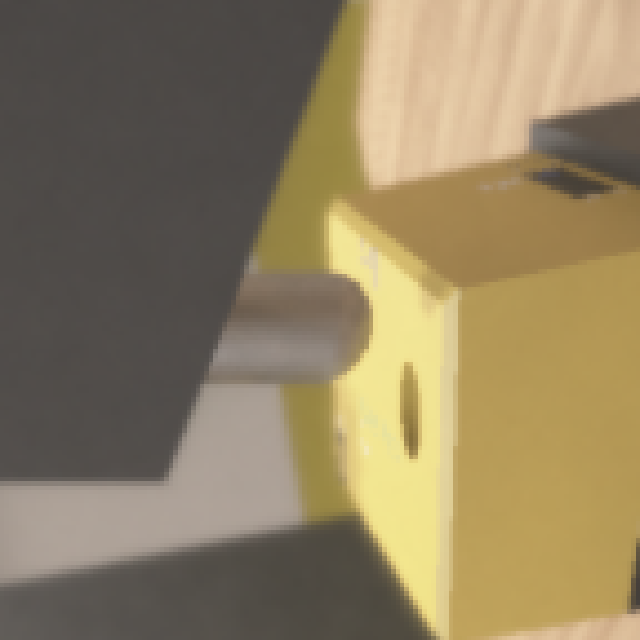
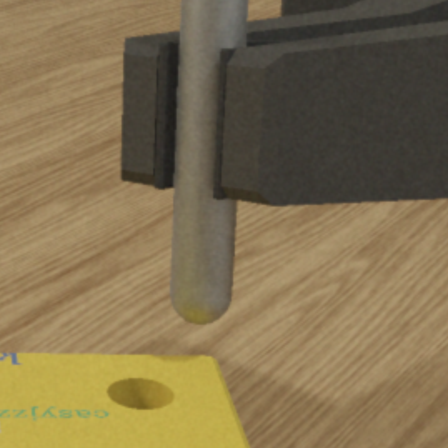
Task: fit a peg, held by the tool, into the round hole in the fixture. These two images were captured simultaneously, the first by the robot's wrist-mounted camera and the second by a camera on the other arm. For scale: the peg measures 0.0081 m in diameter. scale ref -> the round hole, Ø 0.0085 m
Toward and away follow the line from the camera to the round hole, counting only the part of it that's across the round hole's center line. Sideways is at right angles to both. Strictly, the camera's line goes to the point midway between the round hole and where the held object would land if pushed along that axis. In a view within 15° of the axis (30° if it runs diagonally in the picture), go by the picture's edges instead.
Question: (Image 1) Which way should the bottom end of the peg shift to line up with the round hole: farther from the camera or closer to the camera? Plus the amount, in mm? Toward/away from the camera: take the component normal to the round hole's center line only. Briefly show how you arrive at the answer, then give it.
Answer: Image 1: leading end at (371, 328), round hole at (410, 411)
Image 2: leading end at (199, 323), round hole at (140, 393)
Let g be the gap along the axis, d the offset away from image 1's camera, and s the offset downward in image 1
s ≈ -7.2 mm
In image 1 it looks 2.7 mm out along the axis: 0.98 g + 0.22 d + 0.01 s = 2.7
In image 2 it looks 6.9 mm across the axis (right is positive): -0.91 d + 0.42 s = 6.9
Solving: g = 5.3 mm, d = -10.9 mm
So: farther, 10.9 mm
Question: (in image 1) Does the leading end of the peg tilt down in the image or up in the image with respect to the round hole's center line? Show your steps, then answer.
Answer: Leading end at (371, 328)
10 mm back along its center line: (252, 328)
If it were straight, that would be at (252, 354)
The difference has a component of 25.3 px up in the image
At about 13.52 px/mm, that's 25.3 / 13.52 = 1.9 mm
Its back end leans asin(1.9 / 10) = 11° that way, so its leading end points down in the image
So: down
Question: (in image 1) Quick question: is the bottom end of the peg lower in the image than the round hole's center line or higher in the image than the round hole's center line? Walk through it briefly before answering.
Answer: Leading end at (371, 328), round hole at (410, 411)
Gap along the axis ≈ 5.3 mm
Pushed straight in, it lands at (435, 314)
Its miss has a component of 90.8 px up in the image
Scale that way ≈ 12.68 px/mm
Offset = 90.8 / 12.68 = 7.2 mm
So: higher
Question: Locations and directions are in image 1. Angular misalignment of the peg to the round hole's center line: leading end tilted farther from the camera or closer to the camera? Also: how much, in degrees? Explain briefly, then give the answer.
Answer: If it were straight, the peg would be seen about 79° from end-on
It's seen about 77° from end-on
Its back end leans 79 - 77 = 2° closer to the camera, so its leading end points farther from the camera
So: farther, 2 degrees
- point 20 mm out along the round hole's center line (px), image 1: (199, 455)
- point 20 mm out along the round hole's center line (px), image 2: (153, 243)
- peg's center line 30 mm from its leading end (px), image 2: (210, 84)
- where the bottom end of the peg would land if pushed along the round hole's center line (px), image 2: (195, 359)
